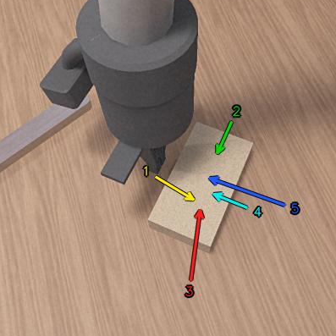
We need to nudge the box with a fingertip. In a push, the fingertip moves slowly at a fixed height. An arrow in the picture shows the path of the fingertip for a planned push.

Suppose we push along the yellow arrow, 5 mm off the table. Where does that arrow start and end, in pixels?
From (156, 177) to (193, 199)

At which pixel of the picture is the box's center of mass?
(202, 184)

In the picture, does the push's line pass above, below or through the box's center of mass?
Below it

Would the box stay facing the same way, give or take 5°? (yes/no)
no
